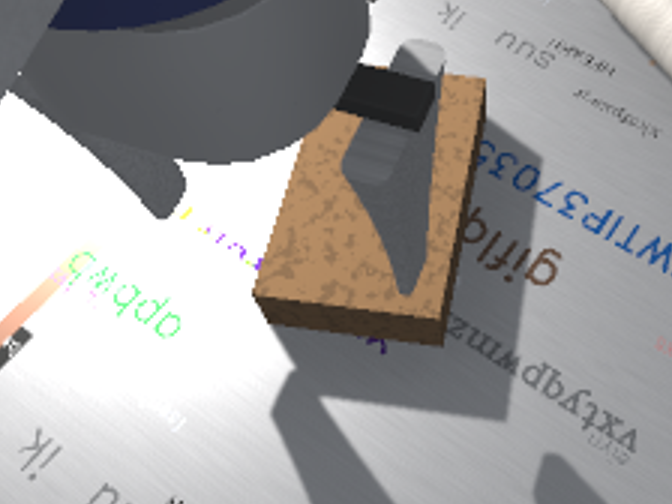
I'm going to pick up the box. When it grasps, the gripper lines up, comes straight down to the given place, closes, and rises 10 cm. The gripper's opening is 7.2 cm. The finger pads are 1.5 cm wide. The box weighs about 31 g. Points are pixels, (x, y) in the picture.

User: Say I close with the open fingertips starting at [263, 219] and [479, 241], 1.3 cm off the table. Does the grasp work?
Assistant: Yes.
